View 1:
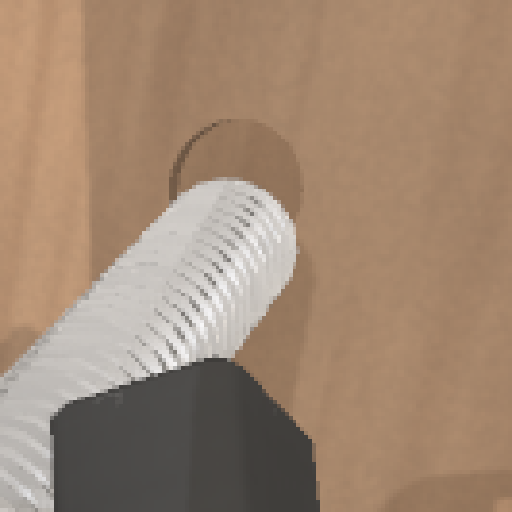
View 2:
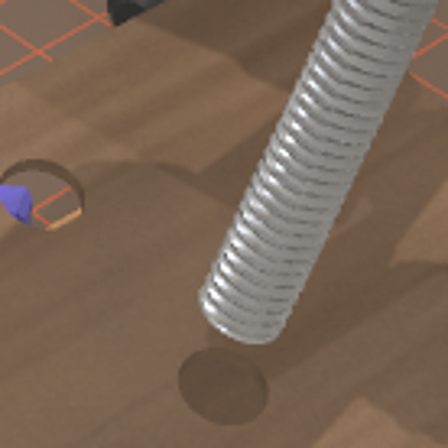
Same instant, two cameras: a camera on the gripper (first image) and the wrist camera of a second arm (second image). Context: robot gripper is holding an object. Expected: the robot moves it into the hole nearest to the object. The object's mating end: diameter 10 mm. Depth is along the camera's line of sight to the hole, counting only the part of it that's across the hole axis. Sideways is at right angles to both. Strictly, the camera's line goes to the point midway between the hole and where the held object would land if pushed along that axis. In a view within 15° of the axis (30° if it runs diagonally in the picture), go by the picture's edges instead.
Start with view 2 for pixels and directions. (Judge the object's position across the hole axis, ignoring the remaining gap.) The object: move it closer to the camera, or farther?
Closer
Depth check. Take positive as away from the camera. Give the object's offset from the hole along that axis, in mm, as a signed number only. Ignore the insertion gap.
+3.7
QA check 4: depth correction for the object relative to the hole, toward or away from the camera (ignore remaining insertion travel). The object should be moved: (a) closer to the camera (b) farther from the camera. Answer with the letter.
a
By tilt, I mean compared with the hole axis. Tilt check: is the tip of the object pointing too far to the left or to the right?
left
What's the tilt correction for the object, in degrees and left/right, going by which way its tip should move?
5° right
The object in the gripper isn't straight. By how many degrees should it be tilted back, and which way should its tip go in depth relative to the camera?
13°, tip away from the camera
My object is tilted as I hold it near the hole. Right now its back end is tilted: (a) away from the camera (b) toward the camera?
a
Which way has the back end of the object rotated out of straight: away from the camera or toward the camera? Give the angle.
Away from the camera, 13°
